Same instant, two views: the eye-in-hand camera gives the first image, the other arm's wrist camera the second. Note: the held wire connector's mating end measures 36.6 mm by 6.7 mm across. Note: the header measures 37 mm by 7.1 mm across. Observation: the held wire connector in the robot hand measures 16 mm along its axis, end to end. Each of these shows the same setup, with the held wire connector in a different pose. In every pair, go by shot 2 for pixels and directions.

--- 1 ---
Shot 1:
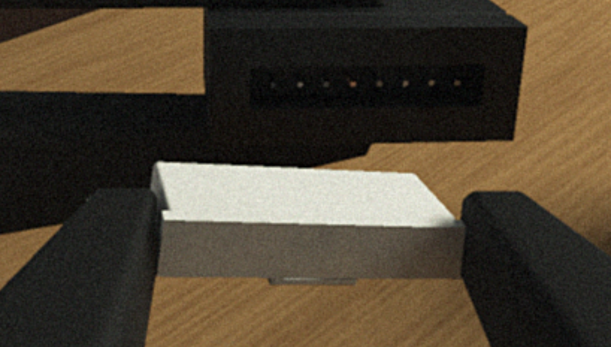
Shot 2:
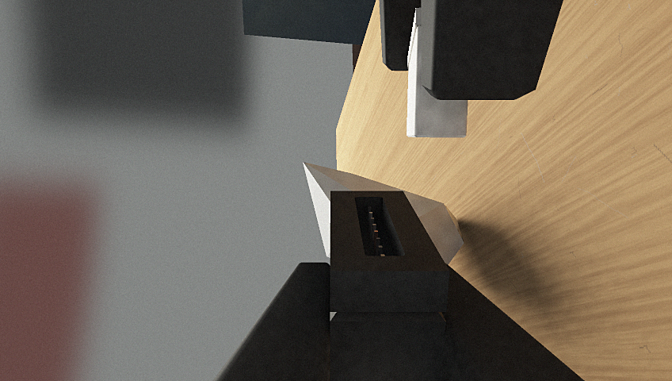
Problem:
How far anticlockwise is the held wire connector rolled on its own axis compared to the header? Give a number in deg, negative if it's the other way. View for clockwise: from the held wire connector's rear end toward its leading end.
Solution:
-8.0
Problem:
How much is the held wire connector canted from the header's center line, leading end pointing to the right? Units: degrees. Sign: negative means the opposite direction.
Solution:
0.9
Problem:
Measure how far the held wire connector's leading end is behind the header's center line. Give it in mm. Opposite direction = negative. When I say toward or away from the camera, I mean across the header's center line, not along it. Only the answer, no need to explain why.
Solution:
-13.8
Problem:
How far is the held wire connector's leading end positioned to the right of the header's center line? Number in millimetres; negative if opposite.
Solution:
9.4
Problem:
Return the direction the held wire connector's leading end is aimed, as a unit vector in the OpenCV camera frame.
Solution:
[-0.01, 0.99, 0.13]

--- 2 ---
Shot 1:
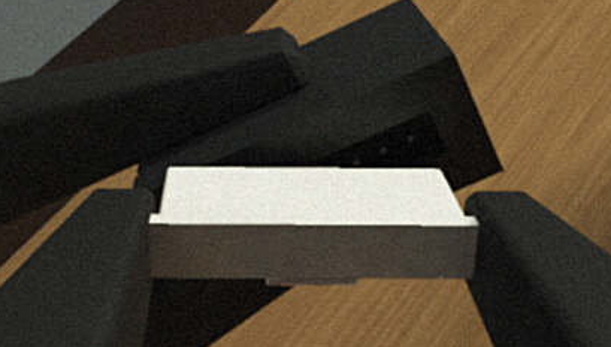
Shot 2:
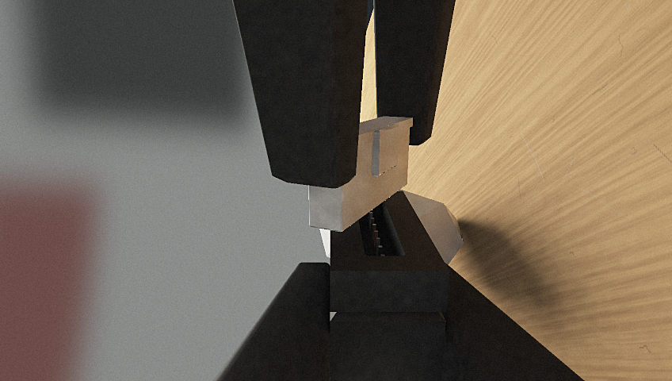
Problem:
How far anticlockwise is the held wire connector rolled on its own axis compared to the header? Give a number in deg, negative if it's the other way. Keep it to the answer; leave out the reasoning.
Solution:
-26.7
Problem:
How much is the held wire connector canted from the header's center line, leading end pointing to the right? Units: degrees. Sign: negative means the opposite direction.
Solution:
0.0
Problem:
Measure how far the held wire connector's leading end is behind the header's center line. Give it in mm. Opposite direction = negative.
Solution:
-1.4
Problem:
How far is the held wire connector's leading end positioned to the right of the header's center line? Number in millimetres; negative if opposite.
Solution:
-2.2
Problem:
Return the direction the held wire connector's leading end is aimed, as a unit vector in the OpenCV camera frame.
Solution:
[0.00, 0.96, 0.27]
